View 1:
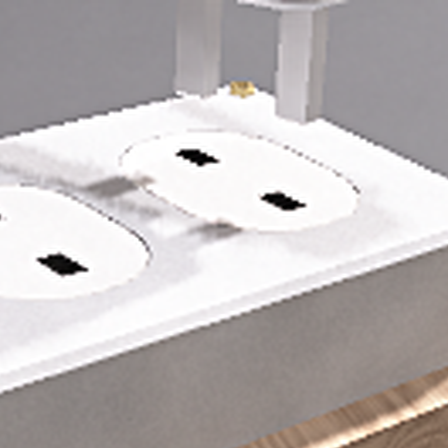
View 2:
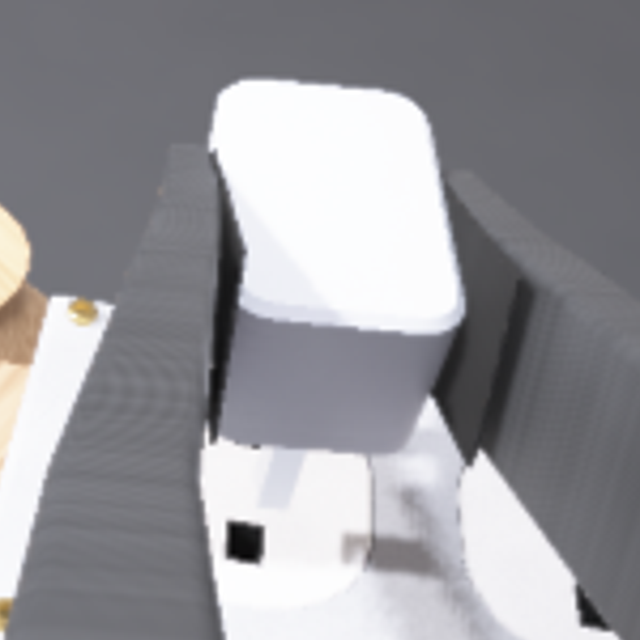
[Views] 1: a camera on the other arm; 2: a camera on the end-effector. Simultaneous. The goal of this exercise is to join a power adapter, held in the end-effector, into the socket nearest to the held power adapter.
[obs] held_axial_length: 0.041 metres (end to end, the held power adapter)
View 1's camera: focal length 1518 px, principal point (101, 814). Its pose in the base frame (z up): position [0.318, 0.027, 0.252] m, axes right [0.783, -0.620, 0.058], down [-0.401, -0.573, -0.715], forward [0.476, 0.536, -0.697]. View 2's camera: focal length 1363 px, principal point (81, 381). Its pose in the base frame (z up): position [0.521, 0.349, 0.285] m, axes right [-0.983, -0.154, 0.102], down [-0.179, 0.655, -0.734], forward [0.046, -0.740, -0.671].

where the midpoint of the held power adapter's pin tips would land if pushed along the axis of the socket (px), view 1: (237, 178)
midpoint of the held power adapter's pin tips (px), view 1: (245, 108)
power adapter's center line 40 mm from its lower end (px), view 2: (333, 197)
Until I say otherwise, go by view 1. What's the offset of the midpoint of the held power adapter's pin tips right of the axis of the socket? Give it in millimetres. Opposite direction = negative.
-0.2
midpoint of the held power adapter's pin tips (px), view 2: (266, 426)
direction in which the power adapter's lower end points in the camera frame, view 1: [0.01, 0.77, 0.64]
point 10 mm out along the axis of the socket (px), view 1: (245, 118)
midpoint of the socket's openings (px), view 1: (238, 178)
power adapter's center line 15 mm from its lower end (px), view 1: (250, 8)
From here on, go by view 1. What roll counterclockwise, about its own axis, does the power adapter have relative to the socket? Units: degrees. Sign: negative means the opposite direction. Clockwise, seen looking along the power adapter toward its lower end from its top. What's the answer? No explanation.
6.8
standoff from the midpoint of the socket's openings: 11.6 mm
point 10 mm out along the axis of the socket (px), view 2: (263, 433)
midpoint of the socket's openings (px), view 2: (249, 484)
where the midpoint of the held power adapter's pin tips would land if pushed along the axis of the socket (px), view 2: (249, 485)
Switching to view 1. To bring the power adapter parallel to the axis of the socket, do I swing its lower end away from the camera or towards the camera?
away
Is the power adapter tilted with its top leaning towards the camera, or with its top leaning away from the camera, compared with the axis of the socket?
away
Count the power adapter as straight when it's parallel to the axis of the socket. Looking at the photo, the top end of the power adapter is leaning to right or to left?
left
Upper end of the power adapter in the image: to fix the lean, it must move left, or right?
right
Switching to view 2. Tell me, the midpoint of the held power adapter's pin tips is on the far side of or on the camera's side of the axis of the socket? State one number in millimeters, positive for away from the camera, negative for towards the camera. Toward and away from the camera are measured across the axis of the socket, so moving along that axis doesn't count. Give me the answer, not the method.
-0.2
